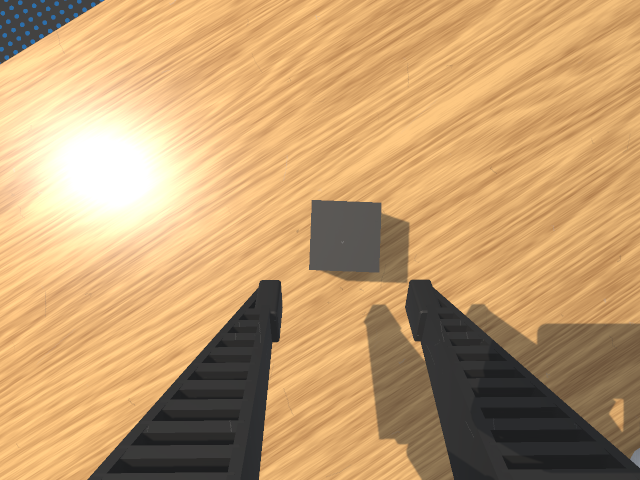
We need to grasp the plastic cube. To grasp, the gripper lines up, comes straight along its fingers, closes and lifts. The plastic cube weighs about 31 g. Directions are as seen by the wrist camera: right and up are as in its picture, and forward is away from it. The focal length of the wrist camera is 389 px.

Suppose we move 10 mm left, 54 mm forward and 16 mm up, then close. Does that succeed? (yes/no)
no

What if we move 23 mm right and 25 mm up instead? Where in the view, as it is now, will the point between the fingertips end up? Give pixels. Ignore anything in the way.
(409, 221)

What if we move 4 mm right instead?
(355, 294)

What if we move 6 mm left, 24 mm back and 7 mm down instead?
(330, 328)

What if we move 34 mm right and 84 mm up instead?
(440, 54)

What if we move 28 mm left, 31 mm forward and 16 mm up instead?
(275, 247)

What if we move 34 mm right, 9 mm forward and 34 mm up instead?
(432, 200)

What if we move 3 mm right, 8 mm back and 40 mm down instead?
(354, 417)
